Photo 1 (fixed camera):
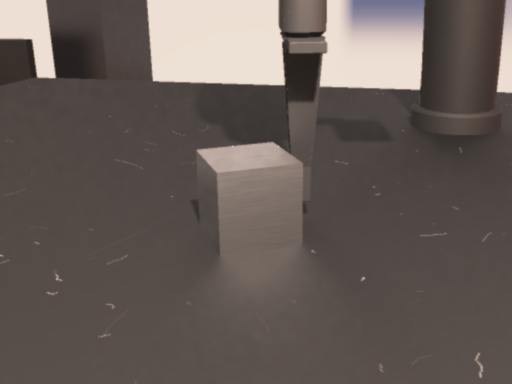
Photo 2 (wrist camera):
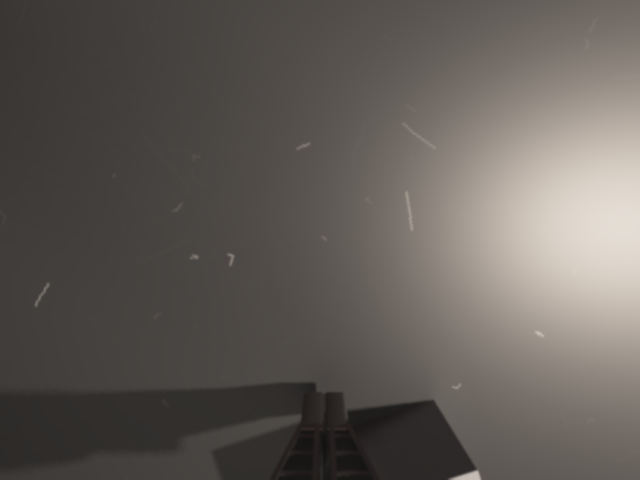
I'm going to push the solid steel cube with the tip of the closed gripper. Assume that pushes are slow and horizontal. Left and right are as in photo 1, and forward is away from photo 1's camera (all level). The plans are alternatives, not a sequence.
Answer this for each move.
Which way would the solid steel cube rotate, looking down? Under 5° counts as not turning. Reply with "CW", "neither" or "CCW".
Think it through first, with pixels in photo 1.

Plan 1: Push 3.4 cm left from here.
Center of mass: (248, 196)
Path: (300, 197) to (247, 198)
Looking along the push, its line passes 3.0 cm right of the center of mass.
Pushing on the right turns it counterclockwise.
Answer: CCW

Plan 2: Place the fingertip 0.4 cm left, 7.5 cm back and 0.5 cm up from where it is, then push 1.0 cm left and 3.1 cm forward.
Center of mass: (248, 196)
Path: (303, 236) to (281, 214)
Looking along the push, its line passes 1.4 cm right of the center of mass.
Pushing on the right turns it counterclockwise.
Answer: CCW

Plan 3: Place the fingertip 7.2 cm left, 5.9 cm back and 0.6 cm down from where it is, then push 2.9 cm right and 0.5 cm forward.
Center of mass: (248, 196)
Path: (178, 246) to (231, 241)
Looking along the push, its line passes 2.2 cm right of the center of mass.
Pushing on the right turns it counterclockwise.
Answer: CCW

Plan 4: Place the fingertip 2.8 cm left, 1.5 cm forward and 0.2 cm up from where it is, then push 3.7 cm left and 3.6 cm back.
Center of mass: (248, 196)
Path: (257, 187) to (198, 207)
Looking along the push, its line passes 2.9 cm right of the center of mass.
Pushing on the right turns it counterclockwise.
Answer: CCW

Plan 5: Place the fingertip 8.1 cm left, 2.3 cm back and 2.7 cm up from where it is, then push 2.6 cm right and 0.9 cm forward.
Center of mass: (248, 196)
Path: (167, 171) to (211, 166)
Looking along the push, its line passes 2.2 cm left of the center of mass.
Pushing on the left turns it clockwise.
Answer: CW

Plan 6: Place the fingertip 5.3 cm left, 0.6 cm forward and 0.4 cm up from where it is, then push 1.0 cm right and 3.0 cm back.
Center of mass: (248, 196)
Path: (219, 190) to (232, 206)
Looking along the push, its line passes 0.7 cm right of the center of mass.
Pushing on the right turns it counterclockwise.
Answer: CCW
